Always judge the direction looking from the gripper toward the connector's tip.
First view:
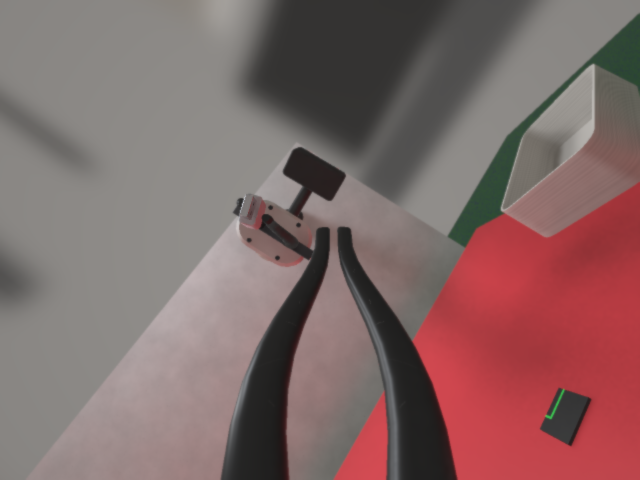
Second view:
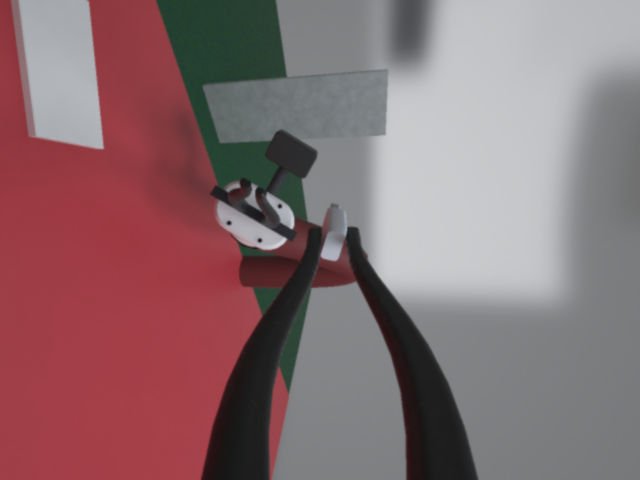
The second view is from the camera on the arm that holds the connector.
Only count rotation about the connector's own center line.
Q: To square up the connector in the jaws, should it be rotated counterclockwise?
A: Yes
